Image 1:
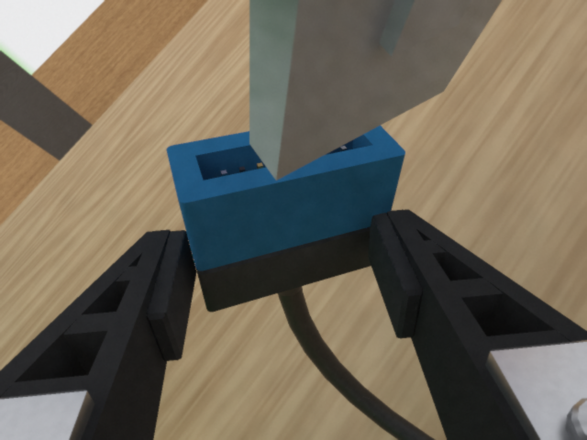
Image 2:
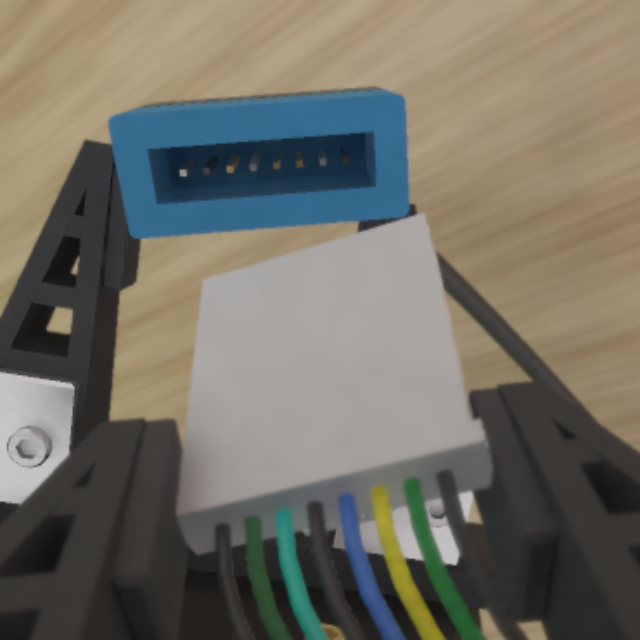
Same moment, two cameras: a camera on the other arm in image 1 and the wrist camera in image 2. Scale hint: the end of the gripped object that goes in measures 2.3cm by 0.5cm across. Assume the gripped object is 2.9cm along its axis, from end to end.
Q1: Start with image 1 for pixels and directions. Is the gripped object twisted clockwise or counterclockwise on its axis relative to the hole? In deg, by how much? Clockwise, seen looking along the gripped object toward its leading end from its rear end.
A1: counterclockwise, 15 degrees
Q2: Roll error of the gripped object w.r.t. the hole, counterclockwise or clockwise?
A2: counterclockwise
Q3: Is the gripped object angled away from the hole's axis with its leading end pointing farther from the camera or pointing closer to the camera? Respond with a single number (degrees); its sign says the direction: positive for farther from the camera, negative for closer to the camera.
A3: 21
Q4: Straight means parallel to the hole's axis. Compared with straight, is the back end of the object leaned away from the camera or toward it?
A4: Toward the camera
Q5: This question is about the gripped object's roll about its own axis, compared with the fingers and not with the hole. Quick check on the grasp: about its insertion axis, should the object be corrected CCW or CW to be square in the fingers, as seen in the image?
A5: CW
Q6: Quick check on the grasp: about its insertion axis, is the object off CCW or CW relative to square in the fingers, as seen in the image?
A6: CCW
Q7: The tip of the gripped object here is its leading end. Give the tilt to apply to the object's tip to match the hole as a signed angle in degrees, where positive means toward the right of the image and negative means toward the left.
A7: +7°
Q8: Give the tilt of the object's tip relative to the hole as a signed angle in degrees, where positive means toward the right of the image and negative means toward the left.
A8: -7°
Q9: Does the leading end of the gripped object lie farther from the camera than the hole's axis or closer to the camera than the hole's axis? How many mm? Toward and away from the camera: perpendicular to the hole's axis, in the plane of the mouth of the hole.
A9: closer, 6.0 mm
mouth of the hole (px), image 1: [285, 150]
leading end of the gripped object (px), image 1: [352, 117]
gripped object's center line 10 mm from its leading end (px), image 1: [379, 43]
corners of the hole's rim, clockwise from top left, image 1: [195, 155], [355, 124], [373, 145], [203, 180]
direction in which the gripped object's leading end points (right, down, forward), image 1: [-0.10, 0.40, 0.91]
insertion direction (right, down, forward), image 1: [-0.01, 0.71, 0.70]
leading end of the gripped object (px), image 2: [319, 265]
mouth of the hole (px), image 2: [264, 168]
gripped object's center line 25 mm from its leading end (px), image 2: [328, 458]
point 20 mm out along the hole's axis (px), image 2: [257, 200]
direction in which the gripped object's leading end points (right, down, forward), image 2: [-0.07, -0.74, 0.67]
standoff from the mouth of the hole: 8.7 mm
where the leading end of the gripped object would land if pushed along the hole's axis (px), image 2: [316, 245]
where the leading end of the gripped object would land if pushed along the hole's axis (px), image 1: [344, 180]
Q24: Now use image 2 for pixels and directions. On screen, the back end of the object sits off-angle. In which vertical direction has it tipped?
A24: Down
